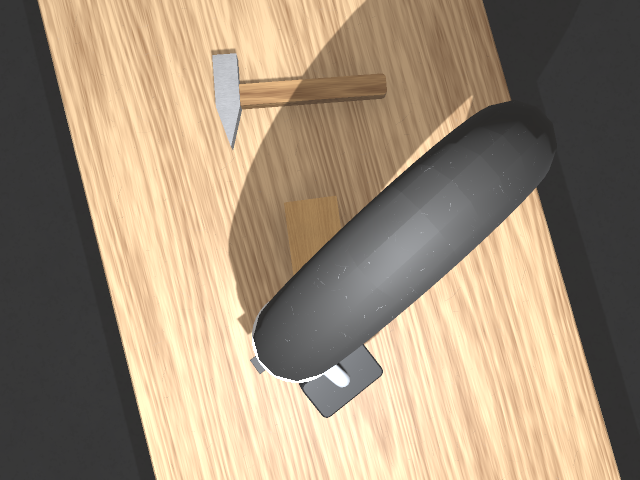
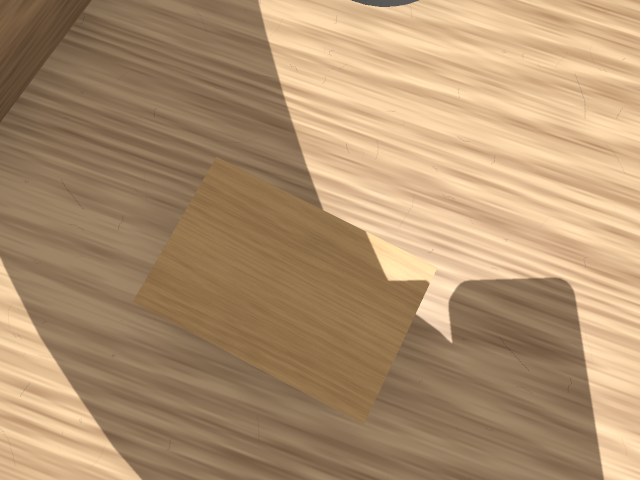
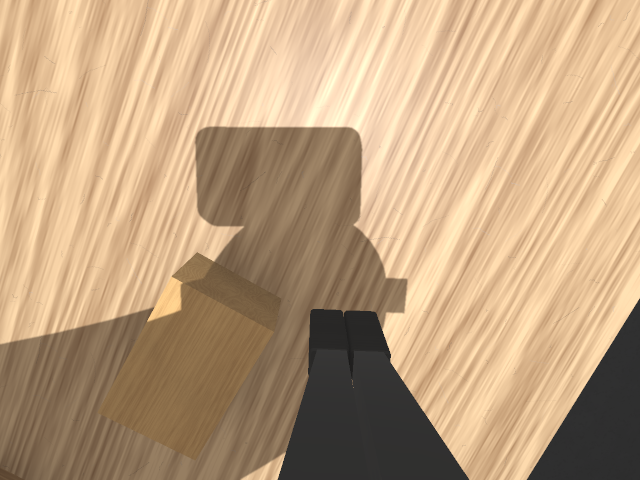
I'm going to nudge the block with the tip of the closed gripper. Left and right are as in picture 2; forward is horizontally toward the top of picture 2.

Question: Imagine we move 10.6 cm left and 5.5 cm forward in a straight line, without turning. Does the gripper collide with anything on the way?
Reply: No.
